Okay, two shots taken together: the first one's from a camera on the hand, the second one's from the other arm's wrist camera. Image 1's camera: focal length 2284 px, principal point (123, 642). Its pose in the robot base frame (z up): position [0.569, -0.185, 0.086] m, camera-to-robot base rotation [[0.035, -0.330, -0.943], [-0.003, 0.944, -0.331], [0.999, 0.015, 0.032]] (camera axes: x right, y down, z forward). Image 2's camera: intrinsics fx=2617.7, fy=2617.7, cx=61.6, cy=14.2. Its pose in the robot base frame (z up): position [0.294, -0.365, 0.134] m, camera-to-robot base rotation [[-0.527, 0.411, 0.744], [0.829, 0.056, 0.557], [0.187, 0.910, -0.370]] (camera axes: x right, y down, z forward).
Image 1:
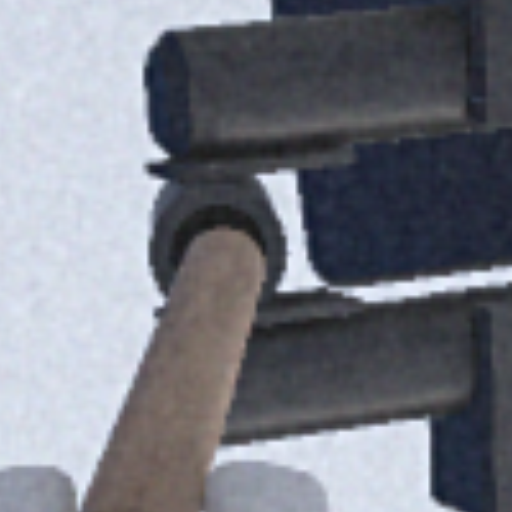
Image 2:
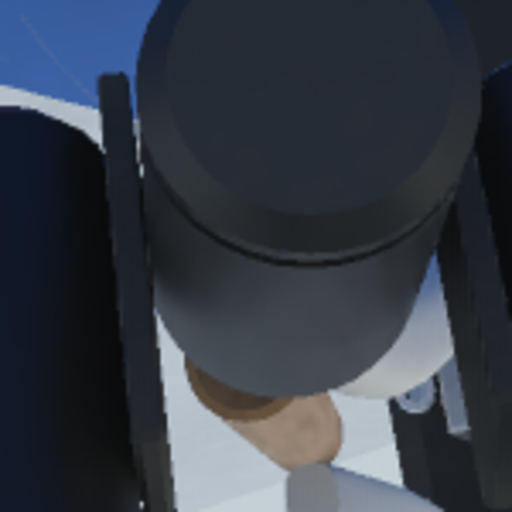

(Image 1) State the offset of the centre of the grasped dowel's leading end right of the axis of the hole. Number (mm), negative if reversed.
0.0
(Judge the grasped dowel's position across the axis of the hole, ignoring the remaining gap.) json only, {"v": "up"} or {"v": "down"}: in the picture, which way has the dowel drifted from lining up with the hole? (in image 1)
{"v": "up"}
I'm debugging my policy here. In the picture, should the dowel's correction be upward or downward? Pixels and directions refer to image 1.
Downward
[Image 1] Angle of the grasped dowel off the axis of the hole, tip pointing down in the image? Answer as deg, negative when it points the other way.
-6
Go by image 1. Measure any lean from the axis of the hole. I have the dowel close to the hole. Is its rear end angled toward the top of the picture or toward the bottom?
Bottom
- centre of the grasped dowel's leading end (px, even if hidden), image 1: (224, 267)
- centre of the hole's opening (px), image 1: (218, 254)
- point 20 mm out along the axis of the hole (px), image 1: (223, 282)
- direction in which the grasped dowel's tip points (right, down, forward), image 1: [0.12, -0.38, 0.92]
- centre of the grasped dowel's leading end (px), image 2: (244, 359)
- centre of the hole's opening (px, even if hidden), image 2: (283, 263)
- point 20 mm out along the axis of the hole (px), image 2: (271, 350)
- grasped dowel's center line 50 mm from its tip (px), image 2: (289, 416)
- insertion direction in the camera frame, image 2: [-0.05, -0.32, -0.94]
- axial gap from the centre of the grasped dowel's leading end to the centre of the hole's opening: 21.3 mm
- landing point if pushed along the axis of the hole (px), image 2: (252, 269)
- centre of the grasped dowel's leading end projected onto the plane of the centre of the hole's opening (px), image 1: (218, 237)
